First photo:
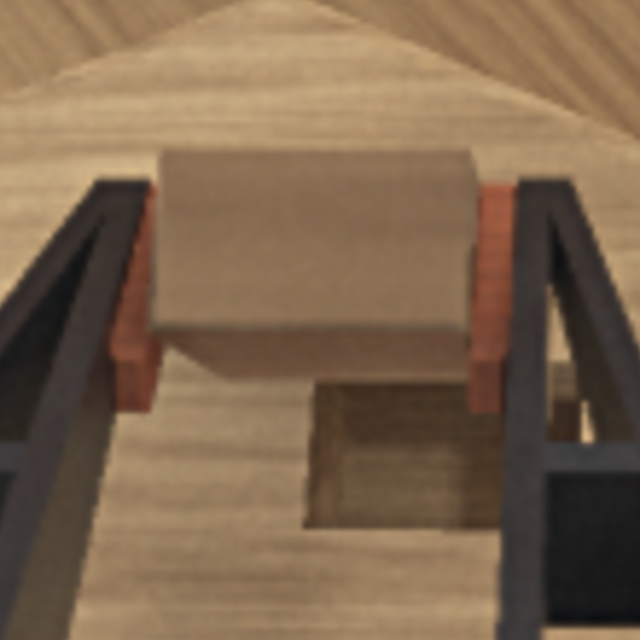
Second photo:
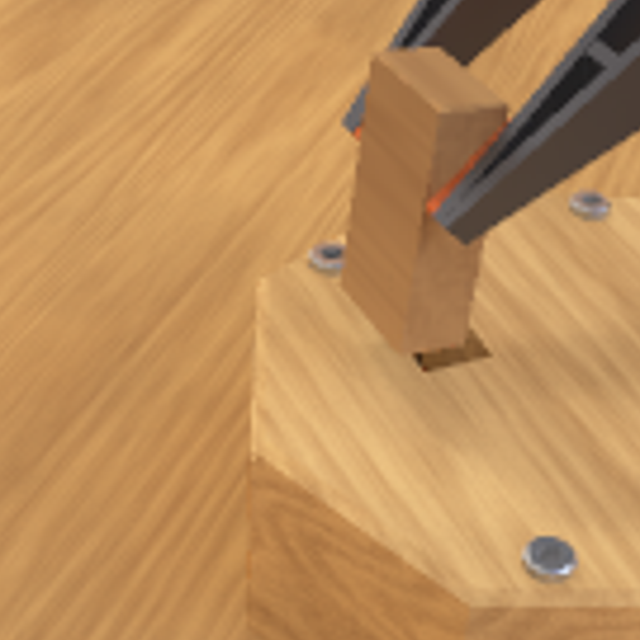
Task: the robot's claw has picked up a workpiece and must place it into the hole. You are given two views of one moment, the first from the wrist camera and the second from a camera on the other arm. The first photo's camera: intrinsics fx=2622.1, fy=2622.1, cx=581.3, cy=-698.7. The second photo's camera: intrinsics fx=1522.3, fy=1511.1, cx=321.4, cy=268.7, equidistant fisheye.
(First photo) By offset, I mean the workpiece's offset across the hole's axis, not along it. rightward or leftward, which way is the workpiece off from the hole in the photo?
leftward

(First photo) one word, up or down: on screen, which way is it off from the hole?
up

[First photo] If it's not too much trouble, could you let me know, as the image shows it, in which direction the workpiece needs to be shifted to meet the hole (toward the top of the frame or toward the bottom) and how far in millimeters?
Toward the bottom of the frame, 7 mm

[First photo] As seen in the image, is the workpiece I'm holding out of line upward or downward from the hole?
upward

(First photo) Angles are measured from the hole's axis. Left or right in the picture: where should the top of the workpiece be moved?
Left

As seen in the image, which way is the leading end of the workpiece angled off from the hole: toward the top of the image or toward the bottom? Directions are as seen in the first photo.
top

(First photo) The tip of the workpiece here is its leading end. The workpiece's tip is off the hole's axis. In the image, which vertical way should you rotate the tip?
Down
